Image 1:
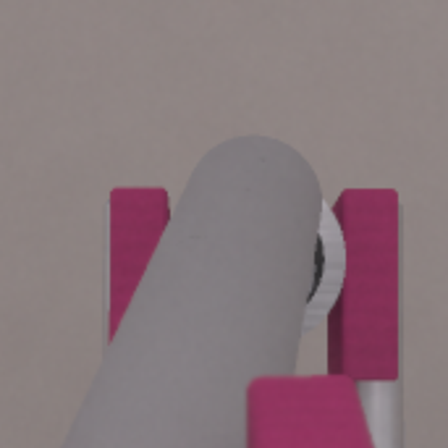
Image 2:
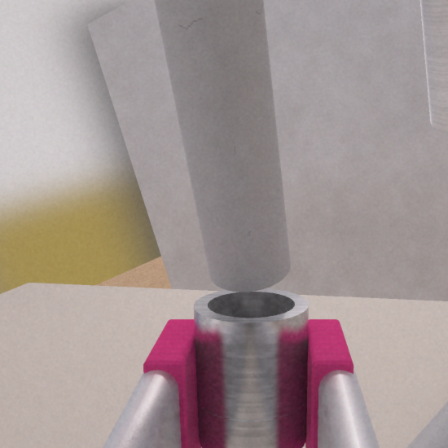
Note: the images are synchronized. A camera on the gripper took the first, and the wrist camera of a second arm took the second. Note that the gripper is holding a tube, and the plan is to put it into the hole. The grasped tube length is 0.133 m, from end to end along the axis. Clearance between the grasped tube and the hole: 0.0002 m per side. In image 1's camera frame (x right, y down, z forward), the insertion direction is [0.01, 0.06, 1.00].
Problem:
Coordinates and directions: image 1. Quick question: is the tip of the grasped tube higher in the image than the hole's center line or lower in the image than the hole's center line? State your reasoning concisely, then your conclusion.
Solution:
Tip at (253, 202), hole at (255, 258)
Gap along the axis ≈ 5.4 mm
Pushed straight in, it lands at (252, 206)
Its miss has a component of 52.2 px toward the top of the picture
Scale that way ≈ 8.3 px/mm
Offset = 52.2 / 8.3 = 6.3 mm
Answer: Higher
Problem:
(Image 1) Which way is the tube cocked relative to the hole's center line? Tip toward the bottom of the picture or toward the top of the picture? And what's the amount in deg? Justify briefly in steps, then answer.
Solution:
Tip at (253, 202)
50 mm back along its center line: (213, 328)
If it were straight, that would be at (270, 150)
The difference has a component of 175.5 px toward the bottom of the picture
At about 10.81 px/mm, that's 175.5 / 10.81 = 16.2 mm
Its tail end leans asin(16.2 / 50) = 19° that way, so its tip points toward the top of the picture
Answer: Up, 19°
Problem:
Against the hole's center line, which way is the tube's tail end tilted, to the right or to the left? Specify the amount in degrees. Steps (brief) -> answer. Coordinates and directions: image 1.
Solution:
Tip at (253, 202)
50 mm back along its center line: (213, 328)
If it were straight, that would be at (270, 150)
The difference has a component of 56.0 px to the left
At about 10.84 px/mm, that's 56.0 / 10.84 = 5.2 mm
Its tail end leans asin(5.2 / 50) = 6° that way, so its tip points to the right
Answer: Left, 6°
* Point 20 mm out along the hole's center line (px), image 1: (261, 246)
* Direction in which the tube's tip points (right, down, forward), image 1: [0.12, -0.27, 0.96]
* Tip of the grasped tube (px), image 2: (250, 268)
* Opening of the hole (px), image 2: (251, 303)
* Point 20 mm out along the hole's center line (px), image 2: (250, 197)
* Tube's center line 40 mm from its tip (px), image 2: (217, 56)
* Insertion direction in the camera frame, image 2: [0.00, 0.96, 0.28]
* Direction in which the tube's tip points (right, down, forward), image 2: [0.10, 0.81, 0.58]
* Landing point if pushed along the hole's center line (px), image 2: (250, 294)
